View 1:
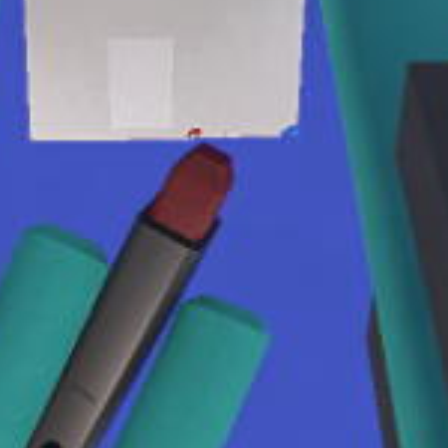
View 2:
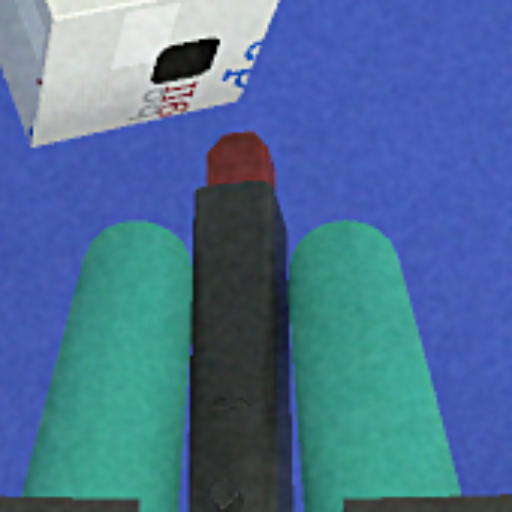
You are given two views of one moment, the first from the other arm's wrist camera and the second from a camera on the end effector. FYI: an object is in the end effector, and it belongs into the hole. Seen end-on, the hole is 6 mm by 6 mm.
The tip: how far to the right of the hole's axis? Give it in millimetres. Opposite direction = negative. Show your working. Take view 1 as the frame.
Tip at (214, 153), hole at (191, 77)
Gap along the axis ≈ 9.2 mm
Pushed straight in, it lands at (216, 70)
Its miss has a component of 24.4 px to the right
Scale that way ≈ 10.86 px/mm
Offset = 24.4 / 10.86 = 2.2 mm
Answer: 2.2
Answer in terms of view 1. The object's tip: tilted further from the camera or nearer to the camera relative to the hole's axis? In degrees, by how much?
7° further
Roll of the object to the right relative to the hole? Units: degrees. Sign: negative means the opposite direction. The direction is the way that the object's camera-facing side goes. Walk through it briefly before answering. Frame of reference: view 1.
Across its tip, its midline runs from (198, 145) to (229, 162)
Matched to the hole, that would run from (198, 148) to (229, 159)
So it's rolled about 23° to the left
Answer: -23
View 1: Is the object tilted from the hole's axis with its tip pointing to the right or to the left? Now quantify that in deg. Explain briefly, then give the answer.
Tip at (214, 153)
30 mm back along its center line: (94, 381)
If it were straight, that would be at (206, 382)
The difference has a component of 111.0 px to the left
At about 9.43 px/mm, that's 111.0 / 9.43 = 11.8 mm
Its rear end leans asin(11.8 / 30) = 23° that way, so its tip points to the right
Answer: 23° right
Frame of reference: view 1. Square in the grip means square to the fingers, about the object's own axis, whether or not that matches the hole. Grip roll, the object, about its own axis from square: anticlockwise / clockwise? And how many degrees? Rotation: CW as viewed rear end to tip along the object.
11° anticlockwise
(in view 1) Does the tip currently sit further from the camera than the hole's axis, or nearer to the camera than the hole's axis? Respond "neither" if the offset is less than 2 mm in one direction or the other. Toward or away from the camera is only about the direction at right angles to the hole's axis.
neither
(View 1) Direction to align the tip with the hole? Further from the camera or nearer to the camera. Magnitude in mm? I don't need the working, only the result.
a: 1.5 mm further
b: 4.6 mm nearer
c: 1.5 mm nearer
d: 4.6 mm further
c
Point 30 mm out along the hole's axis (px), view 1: (187, 328)
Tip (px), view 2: (241, 143)
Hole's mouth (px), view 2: (185, 61)
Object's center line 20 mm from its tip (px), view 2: (241, 334)
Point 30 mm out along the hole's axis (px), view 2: (312, 343)
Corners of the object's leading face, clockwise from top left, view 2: (219, 134), (256, 130), (262, 151), (227, 155)
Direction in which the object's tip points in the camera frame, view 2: [0.00, -0.83, 0.56]
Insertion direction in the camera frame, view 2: [-0.38, -0.84, 0.38]
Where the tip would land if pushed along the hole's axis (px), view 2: (205, 64)
